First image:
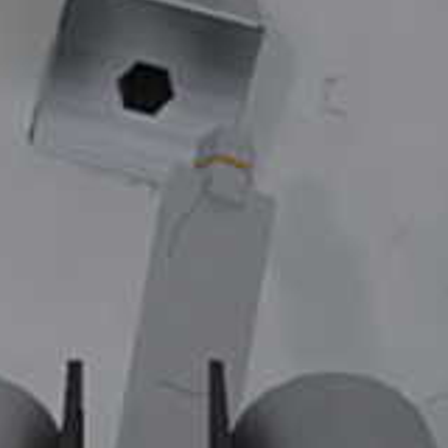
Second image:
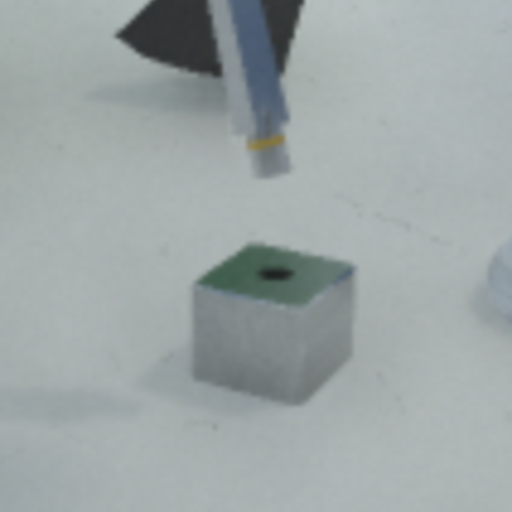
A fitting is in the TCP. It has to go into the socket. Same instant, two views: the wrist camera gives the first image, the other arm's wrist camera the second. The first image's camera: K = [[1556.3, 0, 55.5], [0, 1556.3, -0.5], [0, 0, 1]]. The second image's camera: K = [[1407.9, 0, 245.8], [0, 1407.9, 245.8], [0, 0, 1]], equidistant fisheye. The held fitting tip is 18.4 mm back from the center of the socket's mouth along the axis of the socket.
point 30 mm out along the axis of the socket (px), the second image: (278, 83)
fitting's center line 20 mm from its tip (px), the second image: (243, 38)
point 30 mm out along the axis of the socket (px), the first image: (148, 209)
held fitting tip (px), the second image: (273, 175)
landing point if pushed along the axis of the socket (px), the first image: (217, 80)
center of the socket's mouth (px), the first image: (145, 88)
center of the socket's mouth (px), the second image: (275, 273)
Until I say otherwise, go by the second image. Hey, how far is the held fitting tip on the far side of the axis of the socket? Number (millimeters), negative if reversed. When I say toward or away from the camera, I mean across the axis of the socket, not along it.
-7.2
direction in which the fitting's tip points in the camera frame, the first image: [0.20, -0.52, 0.83]
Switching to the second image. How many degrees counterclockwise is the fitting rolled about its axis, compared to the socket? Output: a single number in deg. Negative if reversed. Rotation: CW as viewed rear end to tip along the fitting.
-4
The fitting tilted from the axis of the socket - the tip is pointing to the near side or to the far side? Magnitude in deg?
near side, 12 degrees
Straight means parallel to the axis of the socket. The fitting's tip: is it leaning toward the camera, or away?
toward
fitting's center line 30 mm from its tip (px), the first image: (182, 395)
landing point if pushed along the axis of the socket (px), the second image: (271, 292)
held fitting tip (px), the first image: (228, 147)
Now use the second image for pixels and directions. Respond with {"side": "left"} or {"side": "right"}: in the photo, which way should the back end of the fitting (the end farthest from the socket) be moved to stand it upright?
{"side": "right"}
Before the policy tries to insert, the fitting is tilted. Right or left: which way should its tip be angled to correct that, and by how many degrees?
Left, 14 degrees
